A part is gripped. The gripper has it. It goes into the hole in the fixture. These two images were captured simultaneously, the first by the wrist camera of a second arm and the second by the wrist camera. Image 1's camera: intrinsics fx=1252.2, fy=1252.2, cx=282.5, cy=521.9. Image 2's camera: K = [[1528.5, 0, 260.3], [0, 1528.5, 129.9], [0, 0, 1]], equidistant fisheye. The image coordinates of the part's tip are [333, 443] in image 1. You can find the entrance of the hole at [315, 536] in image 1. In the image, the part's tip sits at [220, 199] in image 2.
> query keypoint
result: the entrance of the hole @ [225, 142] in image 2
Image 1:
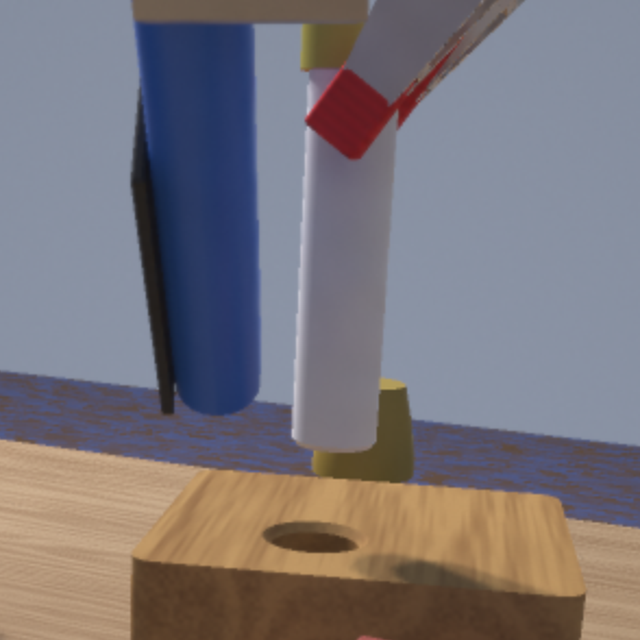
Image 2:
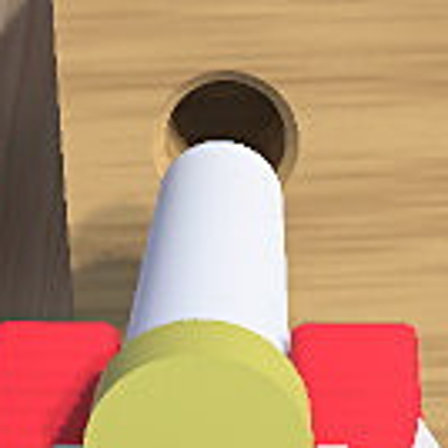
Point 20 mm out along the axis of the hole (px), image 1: [321, 425]
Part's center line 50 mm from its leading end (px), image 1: [351, 140]
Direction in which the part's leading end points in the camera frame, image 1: [-0.04, 0.96, 0.28]
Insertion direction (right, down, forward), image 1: [-0.04, 0.96, 0.28]
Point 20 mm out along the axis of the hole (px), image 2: [221, 187]
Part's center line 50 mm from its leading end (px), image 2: [205, 368]
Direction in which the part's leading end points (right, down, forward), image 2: [0.00, -0.25, 0.97]
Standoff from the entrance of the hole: 17.1 mm
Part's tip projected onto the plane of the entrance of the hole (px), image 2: [223, 160]
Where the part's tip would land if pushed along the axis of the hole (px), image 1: [328, 538]
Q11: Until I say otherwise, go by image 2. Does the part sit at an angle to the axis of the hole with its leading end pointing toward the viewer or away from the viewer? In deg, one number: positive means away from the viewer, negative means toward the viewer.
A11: 0.0
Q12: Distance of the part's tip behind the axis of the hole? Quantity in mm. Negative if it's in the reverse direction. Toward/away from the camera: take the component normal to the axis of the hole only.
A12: 2.4
